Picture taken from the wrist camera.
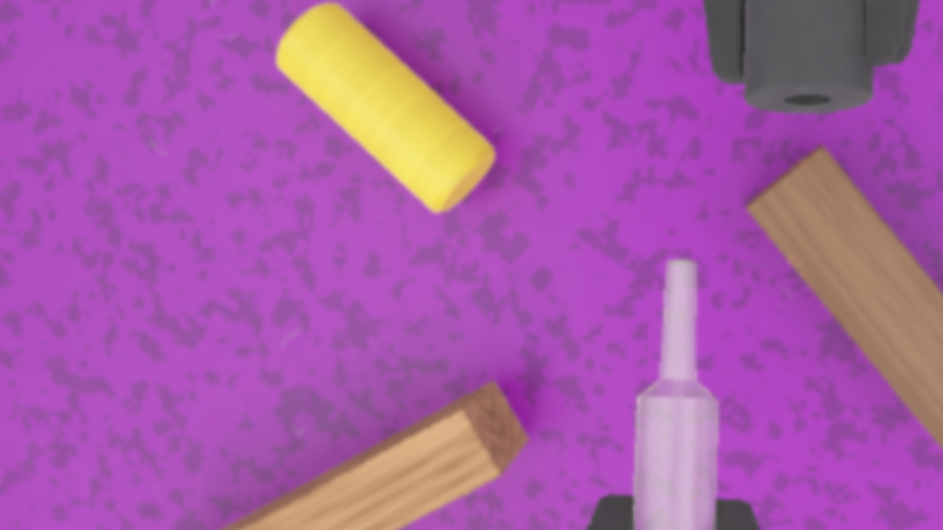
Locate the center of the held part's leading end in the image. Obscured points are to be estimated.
(681, 262)
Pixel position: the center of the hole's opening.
(807, 100)
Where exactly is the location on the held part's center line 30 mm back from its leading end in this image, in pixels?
(676, 449)
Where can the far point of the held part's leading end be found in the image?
(682, 265)
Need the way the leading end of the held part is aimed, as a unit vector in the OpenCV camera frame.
[0.04, -0.99, 0.16]
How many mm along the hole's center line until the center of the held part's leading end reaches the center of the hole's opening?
28 mm
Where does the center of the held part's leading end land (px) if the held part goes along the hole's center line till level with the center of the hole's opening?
(685, 95)
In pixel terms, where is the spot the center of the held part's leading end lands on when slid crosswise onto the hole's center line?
(804, 266)
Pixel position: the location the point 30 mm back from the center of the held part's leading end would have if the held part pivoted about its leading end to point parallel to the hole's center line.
(676, 448)
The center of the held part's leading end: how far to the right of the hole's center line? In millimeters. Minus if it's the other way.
-20
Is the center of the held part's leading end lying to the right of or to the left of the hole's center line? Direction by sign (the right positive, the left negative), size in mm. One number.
-20
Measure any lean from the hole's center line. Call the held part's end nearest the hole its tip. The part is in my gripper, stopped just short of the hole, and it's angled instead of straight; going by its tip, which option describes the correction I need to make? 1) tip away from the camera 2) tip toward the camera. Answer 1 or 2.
2
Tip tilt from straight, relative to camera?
7° away from the camera.
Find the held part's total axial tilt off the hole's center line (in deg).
7 degrees
